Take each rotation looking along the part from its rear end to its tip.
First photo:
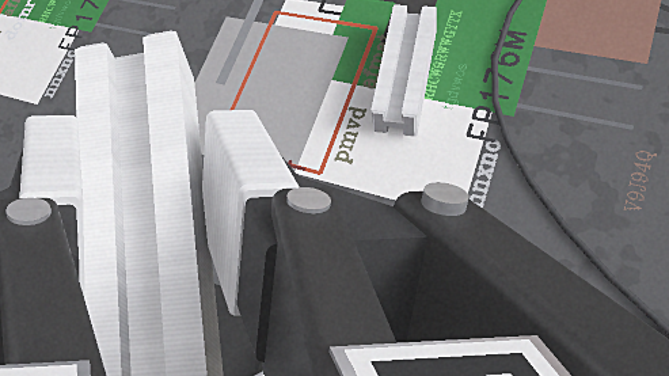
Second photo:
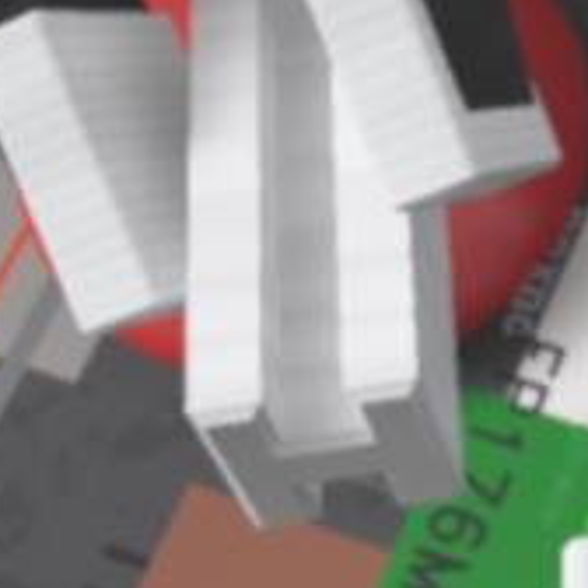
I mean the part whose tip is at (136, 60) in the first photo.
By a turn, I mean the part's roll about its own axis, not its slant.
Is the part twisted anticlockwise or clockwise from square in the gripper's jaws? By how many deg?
Anticlockwise, 18°
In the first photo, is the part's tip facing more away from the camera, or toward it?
Away
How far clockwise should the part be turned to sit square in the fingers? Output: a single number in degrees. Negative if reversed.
+18
